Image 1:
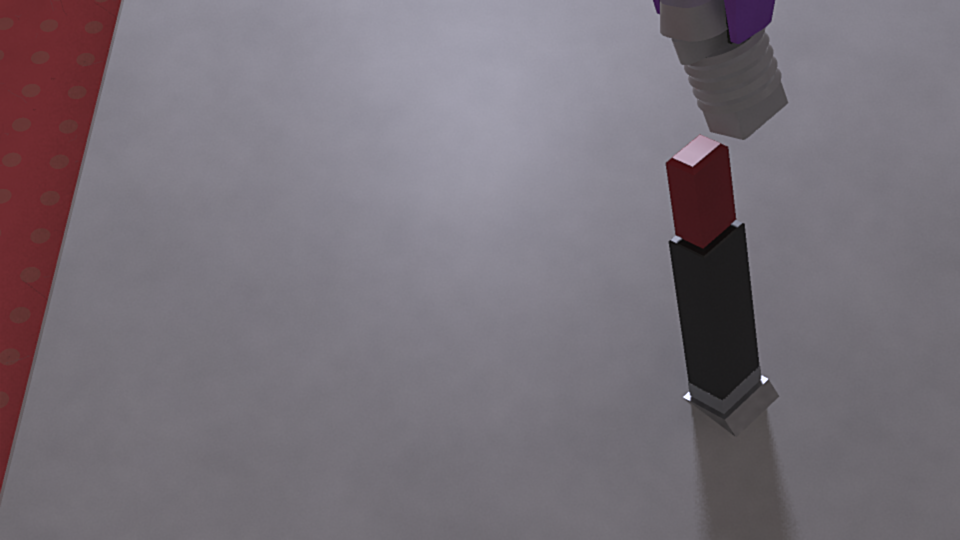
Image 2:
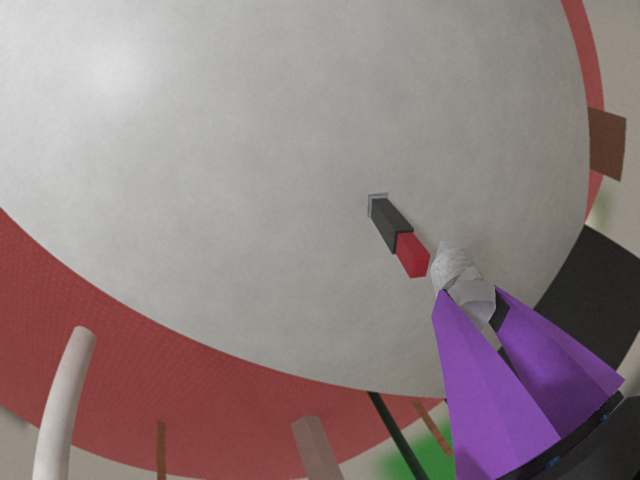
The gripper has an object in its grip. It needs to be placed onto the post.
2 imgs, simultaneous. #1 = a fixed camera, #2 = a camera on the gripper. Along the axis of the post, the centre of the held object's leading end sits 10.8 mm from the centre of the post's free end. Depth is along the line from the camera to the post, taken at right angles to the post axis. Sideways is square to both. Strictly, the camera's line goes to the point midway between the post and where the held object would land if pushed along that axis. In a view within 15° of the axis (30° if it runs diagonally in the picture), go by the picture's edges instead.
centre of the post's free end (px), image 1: (696, 150)
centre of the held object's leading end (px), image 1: (749, 117)
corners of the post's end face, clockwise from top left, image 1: (672, 157), (700, 134), (720, 143), (692, 166)
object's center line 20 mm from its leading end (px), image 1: (733, 72)
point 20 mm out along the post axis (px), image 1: (691, 107)
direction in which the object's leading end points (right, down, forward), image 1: [0.37, 0.78, 0.51]
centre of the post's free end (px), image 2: (421, 268)
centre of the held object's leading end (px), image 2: (447, 256)
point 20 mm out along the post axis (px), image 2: (432, 285)
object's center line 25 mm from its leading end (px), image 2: (457, 280)
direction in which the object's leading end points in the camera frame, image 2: [0.18, -0.51, 0.84]
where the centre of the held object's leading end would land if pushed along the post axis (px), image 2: (440, 249)
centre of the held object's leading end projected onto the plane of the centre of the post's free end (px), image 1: (751, 140)

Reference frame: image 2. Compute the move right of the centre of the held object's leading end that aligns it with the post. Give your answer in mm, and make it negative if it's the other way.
-20.4

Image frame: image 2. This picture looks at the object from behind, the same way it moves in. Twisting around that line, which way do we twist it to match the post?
Counterclockwise.

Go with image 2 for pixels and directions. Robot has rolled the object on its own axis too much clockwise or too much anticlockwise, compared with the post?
clockwise

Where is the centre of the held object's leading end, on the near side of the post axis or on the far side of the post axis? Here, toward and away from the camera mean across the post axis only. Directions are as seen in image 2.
near side

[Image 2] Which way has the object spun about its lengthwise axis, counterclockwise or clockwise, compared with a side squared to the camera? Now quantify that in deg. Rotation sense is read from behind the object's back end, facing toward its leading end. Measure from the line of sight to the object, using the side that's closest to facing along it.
35° clockwise

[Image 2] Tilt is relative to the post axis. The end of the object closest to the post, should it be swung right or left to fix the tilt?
It should be swung left.
